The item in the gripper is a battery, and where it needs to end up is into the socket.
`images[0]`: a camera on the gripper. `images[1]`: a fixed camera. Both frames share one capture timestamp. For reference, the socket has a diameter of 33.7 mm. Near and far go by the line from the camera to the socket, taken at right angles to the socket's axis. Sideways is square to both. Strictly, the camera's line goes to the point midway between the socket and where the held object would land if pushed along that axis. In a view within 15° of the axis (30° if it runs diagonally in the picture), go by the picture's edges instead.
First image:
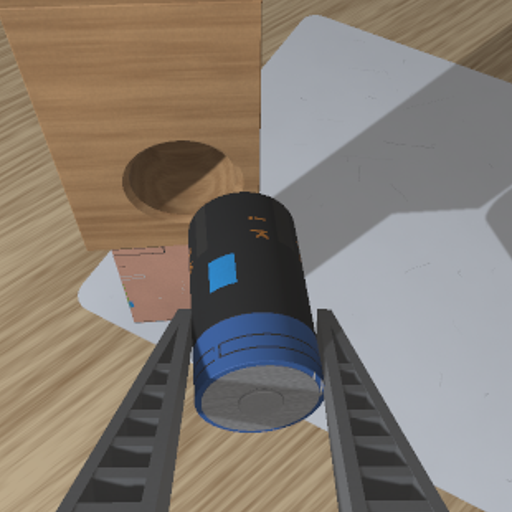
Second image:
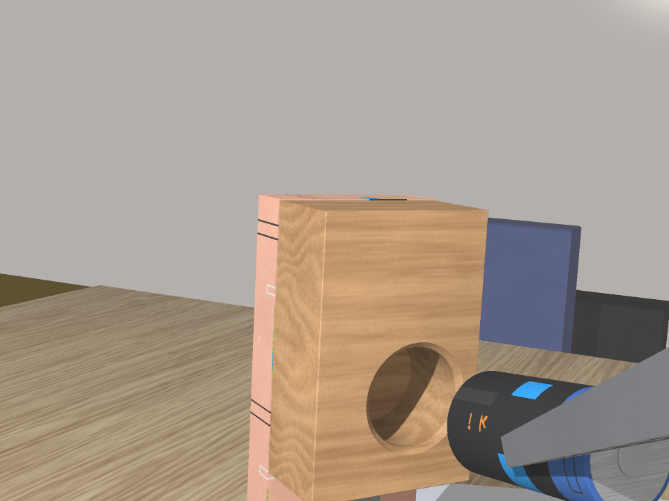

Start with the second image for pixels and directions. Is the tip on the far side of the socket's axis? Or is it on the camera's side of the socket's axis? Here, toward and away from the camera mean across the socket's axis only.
far side
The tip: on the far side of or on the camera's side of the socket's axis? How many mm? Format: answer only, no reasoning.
far side, 17.2 mm
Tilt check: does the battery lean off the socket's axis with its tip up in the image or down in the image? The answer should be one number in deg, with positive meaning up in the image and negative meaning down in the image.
-8
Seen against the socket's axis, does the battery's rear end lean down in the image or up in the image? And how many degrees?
up, 8°
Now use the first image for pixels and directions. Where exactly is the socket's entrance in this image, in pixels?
(183, 185)
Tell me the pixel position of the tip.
(241, 232)
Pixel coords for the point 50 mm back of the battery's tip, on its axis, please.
(256, 364)
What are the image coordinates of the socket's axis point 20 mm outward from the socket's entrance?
(185, 235)
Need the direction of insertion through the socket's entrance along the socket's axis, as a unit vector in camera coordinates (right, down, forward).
[-0.11, -0.86, 0.50]
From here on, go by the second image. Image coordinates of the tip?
(488, 422)
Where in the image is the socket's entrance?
(416, 398)
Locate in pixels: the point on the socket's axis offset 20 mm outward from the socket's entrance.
(452, 417)
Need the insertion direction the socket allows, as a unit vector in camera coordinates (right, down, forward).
[-0.48, -0.15, 0.87]
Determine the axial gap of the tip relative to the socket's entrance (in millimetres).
16.6 mm
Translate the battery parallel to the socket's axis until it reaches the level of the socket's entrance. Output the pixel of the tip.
(457, 407)
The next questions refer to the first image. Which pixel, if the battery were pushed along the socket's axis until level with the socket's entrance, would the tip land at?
(238, 192)
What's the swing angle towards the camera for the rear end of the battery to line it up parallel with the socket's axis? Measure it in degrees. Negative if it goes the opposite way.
-9
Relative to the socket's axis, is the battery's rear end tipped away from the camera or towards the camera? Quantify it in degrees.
towards, 9°
